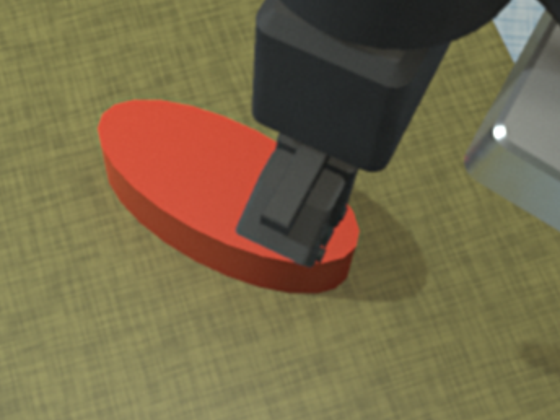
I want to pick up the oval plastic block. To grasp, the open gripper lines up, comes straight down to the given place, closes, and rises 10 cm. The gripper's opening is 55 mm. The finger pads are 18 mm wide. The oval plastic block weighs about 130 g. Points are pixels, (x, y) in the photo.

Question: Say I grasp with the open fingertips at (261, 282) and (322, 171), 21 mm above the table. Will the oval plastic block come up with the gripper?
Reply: Yes.
